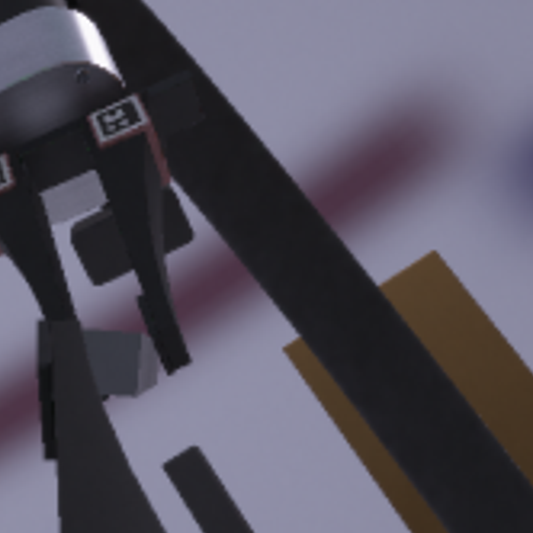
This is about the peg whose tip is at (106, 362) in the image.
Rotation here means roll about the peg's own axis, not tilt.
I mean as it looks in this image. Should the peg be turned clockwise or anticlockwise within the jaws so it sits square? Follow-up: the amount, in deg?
anticlockwise, 26°

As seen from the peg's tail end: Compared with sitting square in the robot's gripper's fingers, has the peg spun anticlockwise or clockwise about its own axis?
anticlockwise

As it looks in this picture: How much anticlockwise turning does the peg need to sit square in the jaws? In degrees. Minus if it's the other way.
+26

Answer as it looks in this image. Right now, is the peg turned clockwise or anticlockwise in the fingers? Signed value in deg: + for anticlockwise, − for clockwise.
-26
